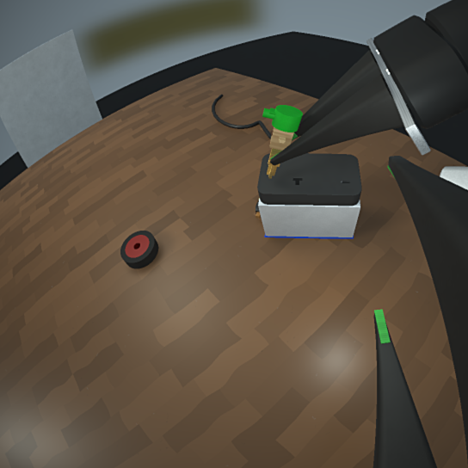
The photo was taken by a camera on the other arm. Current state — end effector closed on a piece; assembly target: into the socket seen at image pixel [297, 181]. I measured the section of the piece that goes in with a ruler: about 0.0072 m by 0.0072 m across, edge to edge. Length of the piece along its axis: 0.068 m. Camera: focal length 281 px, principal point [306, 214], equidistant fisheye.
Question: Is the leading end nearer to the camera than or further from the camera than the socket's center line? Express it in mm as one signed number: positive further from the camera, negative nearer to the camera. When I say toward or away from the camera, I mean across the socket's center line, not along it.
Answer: +4
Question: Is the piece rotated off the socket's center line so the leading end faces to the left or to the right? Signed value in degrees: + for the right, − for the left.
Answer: -18
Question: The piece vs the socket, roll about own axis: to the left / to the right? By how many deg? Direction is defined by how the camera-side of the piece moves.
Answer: Hard to tell from this view: somewhere between 7 degrees left and 32 degrees right. A closer look or another angle would help.
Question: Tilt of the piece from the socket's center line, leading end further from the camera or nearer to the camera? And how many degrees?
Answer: Nearer, 5 degrees
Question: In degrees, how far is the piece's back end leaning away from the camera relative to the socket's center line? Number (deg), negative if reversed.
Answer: +5
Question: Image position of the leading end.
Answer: [270, 176]
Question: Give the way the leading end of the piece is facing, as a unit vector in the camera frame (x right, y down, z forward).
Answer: [-0.29, 0.63, 0.72]
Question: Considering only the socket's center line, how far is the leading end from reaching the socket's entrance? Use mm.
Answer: 6 mm
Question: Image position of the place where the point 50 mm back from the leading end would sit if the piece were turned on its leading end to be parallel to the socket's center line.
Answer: [263, 132]
